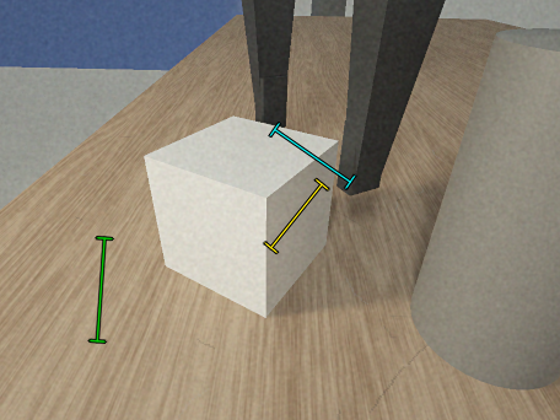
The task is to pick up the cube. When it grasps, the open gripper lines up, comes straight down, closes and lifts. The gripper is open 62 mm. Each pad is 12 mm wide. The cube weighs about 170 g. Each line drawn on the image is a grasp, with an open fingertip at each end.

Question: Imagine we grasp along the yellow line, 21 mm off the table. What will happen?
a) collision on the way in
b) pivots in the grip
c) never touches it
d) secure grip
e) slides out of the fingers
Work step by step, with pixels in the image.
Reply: Open fingertips: [271, 247] and [321, 184]
Way in: a finger hits the cube at [254, 169].
Answer: a
